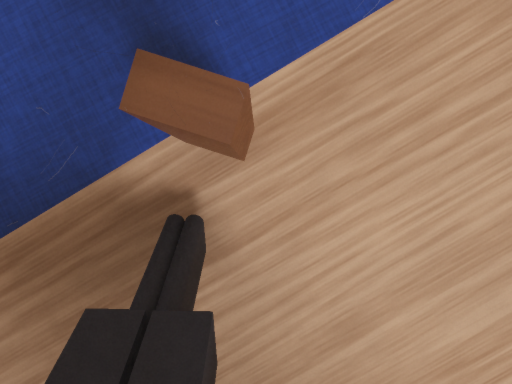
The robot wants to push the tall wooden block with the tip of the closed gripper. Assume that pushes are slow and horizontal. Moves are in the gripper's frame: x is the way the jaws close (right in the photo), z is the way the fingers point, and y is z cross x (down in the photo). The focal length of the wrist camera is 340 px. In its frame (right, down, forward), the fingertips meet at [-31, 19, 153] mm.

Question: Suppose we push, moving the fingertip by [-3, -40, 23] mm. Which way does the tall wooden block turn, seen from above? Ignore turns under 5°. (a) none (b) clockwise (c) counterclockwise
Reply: b

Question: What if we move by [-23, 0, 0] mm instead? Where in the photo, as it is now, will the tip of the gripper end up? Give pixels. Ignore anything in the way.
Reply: [137, 232]

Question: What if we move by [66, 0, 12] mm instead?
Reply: [329, 220]

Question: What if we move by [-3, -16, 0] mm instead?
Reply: [177, 203]
